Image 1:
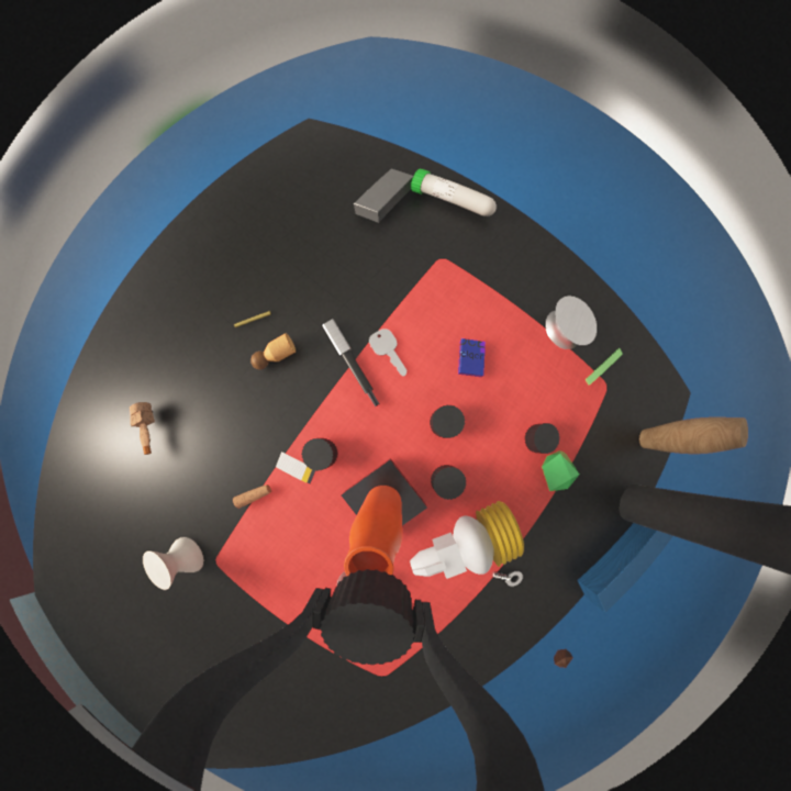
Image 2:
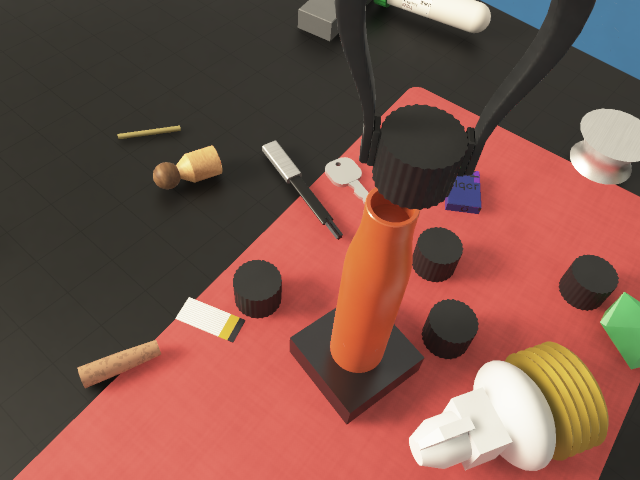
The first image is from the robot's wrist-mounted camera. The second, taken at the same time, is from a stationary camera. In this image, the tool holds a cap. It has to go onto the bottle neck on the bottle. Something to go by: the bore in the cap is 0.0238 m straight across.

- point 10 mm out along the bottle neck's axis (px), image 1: x=366, y=579
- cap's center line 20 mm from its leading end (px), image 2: x=423, y=138
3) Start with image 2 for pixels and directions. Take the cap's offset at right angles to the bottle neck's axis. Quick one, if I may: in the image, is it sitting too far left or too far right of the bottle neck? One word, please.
right
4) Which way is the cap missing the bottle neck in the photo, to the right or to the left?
It's missing it to the right.
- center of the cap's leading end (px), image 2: x=412, y=177
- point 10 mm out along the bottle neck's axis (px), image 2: x=397, y=187
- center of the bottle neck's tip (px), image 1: x=368, y=568
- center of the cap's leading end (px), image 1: x=372, y=600
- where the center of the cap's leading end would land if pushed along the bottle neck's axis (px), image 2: x=402, y=212
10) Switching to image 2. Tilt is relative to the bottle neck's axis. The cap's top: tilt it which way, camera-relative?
Away from the camera.
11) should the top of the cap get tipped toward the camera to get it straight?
no
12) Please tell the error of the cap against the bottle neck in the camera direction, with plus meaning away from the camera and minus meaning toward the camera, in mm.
-2.9 mm
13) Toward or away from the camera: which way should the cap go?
Away from the camera
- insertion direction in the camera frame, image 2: [-0.06, 0.58, 0.81]
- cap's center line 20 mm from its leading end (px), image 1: x=367, y=634
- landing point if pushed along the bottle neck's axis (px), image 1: x=376, y=576
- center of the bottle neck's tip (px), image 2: x=393, y=204
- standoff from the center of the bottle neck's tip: 20.7 mm
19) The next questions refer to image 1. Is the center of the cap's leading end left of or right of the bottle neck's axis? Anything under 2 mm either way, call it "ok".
right
